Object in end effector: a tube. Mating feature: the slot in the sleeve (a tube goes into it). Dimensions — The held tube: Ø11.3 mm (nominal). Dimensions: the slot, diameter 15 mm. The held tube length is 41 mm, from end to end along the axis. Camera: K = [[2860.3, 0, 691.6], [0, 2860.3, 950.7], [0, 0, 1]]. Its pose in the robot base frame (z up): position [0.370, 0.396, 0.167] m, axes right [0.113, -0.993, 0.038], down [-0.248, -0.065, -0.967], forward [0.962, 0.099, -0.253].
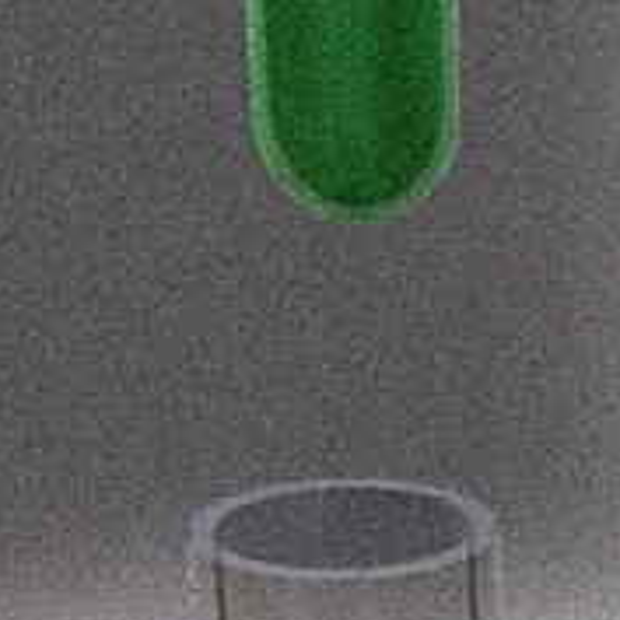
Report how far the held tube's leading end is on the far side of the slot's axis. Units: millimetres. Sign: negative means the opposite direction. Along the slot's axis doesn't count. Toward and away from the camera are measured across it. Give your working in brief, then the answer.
Tip at [360, 218], slot at [344, 526]
Gap along the axis ≈ 17.0 mm
Pushed straight in, it lands at [372, 508]
Its miss has a component of 18.0 px farther from the camera
Scale that way ≈ 5.45 px/mm
Offset = 18.0 / 5.45 = 3.3 mm
Answer: 3.3
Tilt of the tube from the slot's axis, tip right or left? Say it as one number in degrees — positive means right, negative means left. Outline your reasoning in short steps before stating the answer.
Tip at [360, 218]
10 mm back along its center line: [353, 34]
If it were straight, that would be at [353, 34]
The difference has a component of 0.0 px right
At about 18.39 px/mm, that's 0.0 / 18.39 = 0.0 mm
Its rear end leans asin(0.0 / 10) = 0° that way
Answer: 0
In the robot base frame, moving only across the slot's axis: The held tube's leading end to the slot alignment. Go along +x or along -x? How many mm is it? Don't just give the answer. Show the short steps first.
Move right ≈ -1.7 mm, along [0.23, -0.97, 0.05]
Move farther from the camera ≈ -3.3 mm, along [0.95, 0.23, 0.21]
x: -1.7 × 0.23 + -3.3 × 0.95 = -3.5 mm
Answer: 3.5 mm -x
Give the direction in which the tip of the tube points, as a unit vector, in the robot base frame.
[0.21, 0.00, -0.98]
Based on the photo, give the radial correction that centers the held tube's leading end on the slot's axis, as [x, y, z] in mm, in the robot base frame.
[-3.5, 0.9, -0.8]
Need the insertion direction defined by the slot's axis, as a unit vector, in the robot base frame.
[0.21, 0.00, -0.98]
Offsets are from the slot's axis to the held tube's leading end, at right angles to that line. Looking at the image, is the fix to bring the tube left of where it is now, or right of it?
The fix is to bring it left.
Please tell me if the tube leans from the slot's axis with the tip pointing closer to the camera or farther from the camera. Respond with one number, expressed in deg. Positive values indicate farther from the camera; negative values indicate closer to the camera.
0
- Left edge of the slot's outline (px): [213, 530]
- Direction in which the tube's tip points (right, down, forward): [-0.01, 0.89, 0.45]
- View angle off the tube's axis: 77°
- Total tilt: 0°
